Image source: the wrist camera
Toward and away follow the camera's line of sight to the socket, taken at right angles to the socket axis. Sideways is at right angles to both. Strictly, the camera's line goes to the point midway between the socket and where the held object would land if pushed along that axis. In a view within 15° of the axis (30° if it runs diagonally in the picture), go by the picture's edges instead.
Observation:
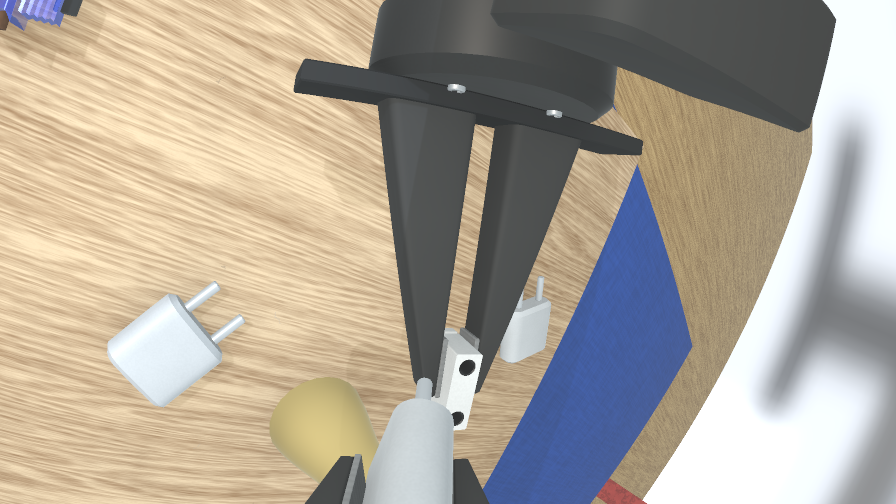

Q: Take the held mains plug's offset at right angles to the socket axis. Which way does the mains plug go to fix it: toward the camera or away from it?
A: Away from the camera, 12.1 mm.
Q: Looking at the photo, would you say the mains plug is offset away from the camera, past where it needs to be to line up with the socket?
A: No
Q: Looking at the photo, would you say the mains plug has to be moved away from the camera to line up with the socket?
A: Yes
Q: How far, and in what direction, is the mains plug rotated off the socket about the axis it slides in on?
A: 8 degrees clockwise
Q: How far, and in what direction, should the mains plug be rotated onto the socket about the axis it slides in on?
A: 8 degrees counterclockwise
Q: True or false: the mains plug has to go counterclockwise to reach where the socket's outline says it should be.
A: True.
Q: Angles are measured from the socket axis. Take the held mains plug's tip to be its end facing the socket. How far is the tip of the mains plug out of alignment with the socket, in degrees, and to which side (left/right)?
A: 24 degrees, right
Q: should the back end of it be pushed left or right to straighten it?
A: right
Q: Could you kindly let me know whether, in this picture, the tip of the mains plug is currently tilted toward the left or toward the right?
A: The tip is tilted toward the right.
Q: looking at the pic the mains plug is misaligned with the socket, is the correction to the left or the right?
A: to the right
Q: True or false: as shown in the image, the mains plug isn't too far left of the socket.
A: False
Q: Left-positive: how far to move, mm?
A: -14.0 mm
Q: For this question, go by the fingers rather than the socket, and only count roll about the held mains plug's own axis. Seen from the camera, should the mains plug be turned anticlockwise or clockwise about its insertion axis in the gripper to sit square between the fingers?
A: Anticlockwise
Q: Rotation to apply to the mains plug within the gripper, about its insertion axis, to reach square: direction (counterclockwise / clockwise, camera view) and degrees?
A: counterclockwise, 21°
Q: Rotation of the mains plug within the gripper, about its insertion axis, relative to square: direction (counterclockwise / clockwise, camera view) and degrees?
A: clockwise, 21°
